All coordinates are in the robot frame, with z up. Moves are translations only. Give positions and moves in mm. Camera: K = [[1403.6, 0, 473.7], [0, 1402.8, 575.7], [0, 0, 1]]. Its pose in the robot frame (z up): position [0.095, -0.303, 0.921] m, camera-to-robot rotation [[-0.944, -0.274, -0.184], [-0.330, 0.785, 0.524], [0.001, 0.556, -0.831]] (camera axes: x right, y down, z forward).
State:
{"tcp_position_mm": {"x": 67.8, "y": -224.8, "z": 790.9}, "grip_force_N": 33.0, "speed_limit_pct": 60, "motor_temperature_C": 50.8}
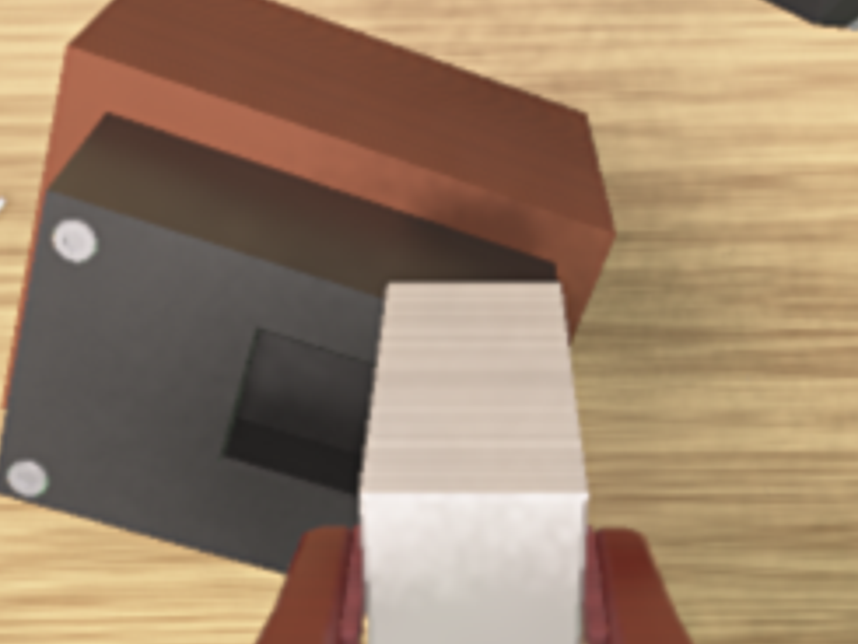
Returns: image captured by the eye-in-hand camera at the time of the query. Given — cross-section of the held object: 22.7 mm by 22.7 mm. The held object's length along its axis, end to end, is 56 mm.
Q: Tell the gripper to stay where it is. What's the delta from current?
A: {"x": 0.0, "y": 0.0, "z": 0.0}
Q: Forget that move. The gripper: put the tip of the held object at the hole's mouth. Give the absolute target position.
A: {"x": 85.3, "y": -198.6, "z": 771.8}
